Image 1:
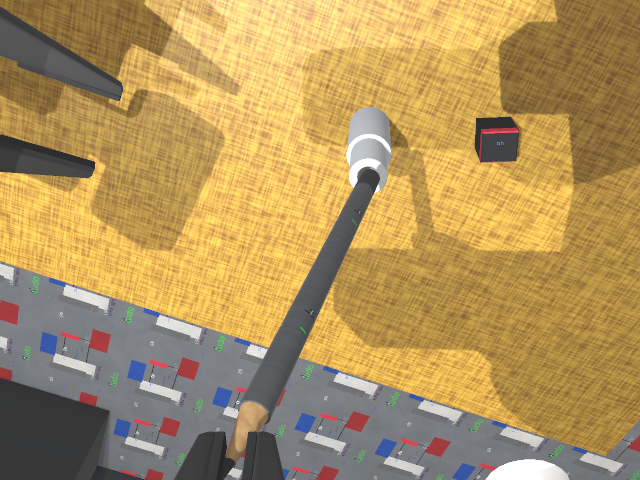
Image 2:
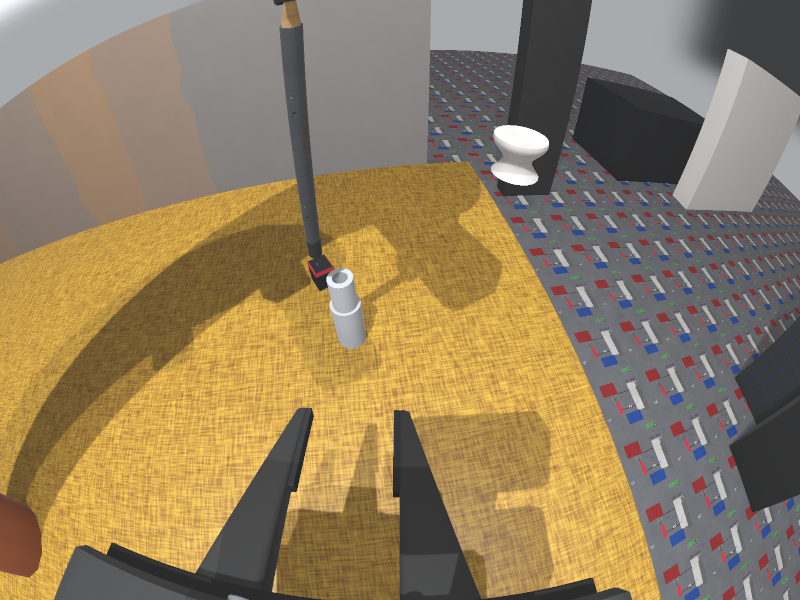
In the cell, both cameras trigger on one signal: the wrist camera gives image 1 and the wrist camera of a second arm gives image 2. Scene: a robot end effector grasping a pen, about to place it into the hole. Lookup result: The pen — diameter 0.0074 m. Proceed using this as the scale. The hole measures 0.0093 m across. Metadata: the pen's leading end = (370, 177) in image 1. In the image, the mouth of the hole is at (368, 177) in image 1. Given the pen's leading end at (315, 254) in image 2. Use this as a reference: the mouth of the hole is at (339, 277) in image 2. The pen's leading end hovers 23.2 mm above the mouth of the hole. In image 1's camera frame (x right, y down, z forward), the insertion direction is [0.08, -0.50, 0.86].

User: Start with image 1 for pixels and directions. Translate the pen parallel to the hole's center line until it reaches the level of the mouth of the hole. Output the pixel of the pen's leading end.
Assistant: (371, 153)

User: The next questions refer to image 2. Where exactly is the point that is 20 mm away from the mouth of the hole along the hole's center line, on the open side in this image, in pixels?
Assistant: (334, 252)

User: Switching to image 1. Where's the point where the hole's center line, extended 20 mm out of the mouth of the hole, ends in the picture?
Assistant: (367, 198)

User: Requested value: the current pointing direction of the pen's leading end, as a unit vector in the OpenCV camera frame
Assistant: [0.28, -0.50, 0.82]

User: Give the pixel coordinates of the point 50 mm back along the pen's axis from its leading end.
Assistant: (337, 244)

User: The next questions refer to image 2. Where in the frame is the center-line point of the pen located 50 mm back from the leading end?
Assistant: (305, 184)

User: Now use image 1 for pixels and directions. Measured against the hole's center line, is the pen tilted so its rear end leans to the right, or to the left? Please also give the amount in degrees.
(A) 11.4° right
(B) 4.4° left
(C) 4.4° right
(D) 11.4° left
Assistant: D

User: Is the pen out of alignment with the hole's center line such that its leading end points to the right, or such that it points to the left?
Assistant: Right

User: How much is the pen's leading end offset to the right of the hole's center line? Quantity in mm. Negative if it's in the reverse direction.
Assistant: 1

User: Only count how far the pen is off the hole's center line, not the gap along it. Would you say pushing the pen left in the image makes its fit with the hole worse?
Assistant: No

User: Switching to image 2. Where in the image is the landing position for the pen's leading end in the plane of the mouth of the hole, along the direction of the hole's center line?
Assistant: (322, 283)

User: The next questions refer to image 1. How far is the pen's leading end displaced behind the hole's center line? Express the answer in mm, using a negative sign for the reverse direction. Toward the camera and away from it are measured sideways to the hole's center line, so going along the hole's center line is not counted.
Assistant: -10

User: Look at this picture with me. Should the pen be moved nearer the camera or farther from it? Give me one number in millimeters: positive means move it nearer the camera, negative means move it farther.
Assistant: -10 mm

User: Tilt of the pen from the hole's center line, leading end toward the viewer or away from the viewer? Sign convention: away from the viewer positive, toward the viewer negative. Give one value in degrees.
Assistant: -1.0

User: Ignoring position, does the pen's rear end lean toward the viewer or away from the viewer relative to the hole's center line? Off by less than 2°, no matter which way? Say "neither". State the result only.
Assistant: neither

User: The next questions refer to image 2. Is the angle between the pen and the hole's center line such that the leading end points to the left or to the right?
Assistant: Left

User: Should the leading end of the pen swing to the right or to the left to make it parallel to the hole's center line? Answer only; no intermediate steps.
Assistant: Right
